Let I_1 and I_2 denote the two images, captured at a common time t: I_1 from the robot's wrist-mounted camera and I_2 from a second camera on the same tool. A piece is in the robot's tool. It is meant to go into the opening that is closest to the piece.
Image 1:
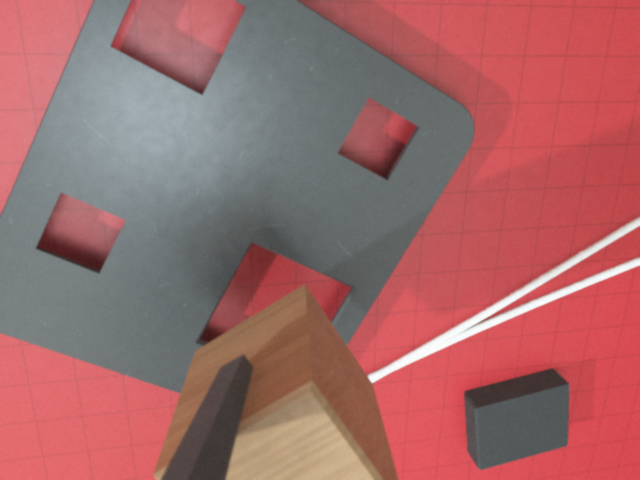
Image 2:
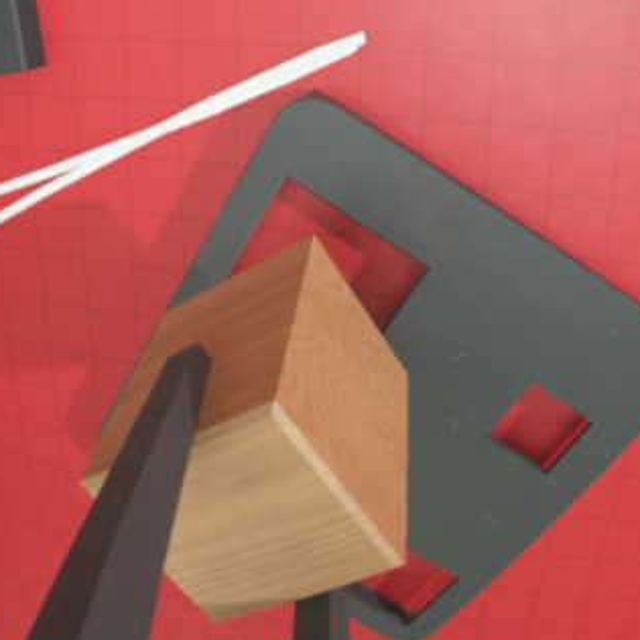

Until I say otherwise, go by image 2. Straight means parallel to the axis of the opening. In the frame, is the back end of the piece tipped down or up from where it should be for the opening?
down
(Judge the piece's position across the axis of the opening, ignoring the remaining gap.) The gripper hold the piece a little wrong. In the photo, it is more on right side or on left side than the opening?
Right side
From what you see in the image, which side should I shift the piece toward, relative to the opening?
The left
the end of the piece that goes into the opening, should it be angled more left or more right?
right
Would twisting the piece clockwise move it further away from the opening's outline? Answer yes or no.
Yes
